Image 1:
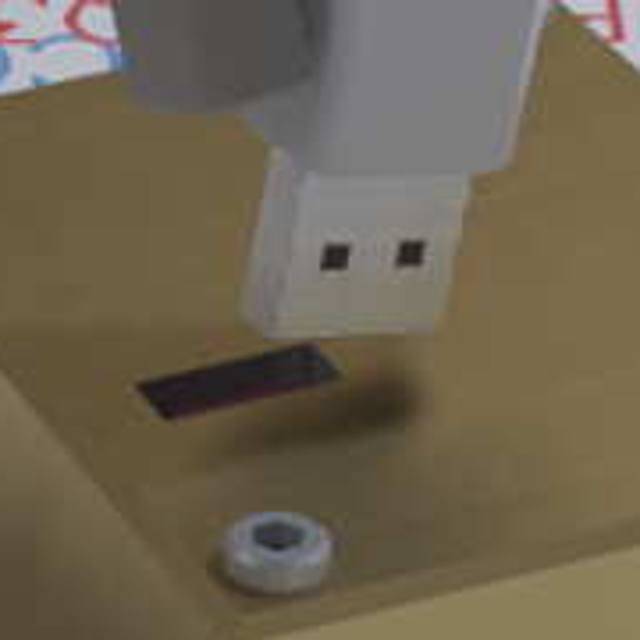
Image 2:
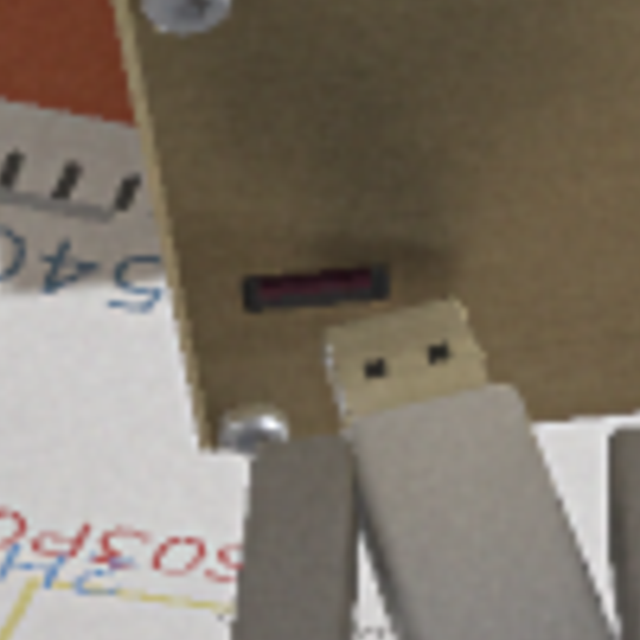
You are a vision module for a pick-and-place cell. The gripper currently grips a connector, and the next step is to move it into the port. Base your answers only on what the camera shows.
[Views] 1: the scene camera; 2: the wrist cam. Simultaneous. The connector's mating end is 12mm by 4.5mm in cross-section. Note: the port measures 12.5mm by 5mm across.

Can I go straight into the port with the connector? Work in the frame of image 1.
Not yet. Swing the connector's rear end 7.7° left and 8.5° to the near side, pivoting on its leading end. Move the connector 6.1 mm left and 1.4 mm to the near side. Then push it straight in.
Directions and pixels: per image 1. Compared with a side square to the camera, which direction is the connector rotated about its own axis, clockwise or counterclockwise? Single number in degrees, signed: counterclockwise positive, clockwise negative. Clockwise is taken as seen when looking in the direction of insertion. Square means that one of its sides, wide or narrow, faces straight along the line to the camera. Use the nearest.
+32.2
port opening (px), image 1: [238, 381]
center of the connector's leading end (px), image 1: [339, 324]
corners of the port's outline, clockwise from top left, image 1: [131, 383], [310, 341], [346, 379], [165, 422]
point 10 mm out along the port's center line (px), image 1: [244, 243]
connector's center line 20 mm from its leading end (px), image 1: [400, 23]
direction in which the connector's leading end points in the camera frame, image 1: [-0.11, 0.86, 0.49]
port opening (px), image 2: [315, 289]
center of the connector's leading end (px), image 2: [390, 328]
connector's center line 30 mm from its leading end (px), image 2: [494, 617]
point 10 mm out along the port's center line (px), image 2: [322, 385]
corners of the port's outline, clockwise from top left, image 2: [238, 277], [388, 264], [390, 300], [244, 313]
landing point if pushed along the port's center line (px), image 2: [386, 294]
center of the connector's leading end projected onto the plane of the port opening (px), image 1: [336, 373]
